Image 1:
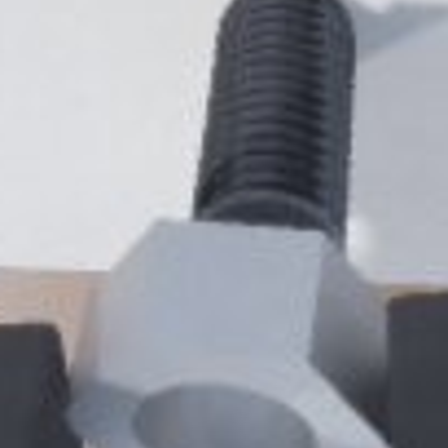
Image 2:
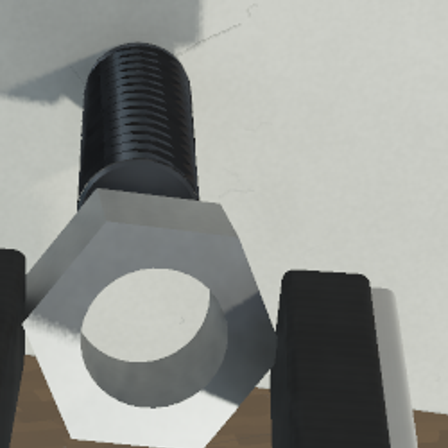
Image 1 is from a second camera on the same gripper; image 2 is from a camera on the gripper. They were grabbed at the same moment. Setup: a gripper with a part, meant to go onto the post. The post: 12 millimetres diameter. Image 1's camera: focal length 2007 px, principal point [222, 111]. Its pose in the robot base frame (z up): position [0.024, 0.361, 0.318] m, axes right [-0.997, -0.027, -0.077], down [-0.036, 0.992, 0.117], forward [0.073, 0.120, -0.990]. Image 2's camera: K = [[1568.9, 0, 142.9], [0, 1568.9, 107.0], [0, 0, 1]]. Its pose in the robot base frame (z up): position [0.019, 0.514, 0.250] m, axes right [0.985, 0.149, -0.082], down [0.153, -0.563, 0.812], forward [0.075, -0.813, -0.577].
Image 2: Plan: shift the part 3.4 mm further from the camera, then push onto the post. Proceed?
Not yet. That move goes the wrong way. Tilt the part's back end 6° to the left and 12° further from the camera, pivoting on its leading end. Move the part 3.4 mm nearer to the camera. Then slide it straight on.
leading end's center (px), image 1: [245, 307]
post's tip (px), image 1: [265, 258]
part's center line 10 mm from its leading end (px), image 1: [225, 433]
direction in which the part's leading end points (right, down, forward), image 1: [0.14, -0.76, 0.64]
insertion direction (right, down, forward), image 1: [0.08, -0.60, 0.80]
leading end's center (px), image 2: [141, 297]
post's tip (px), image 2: [138, 216]
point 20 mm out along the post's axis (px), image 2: [138, 333]
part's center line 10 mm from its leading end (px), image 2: [154, 338]
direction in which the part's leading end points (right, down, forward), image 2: [-0.11, -0.22, 0.97]
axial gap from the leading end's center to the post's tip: 8.9 mm
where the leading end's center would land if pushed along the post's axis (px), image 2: [141, 247]
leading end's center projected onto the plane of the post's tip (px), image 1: [254, 223]
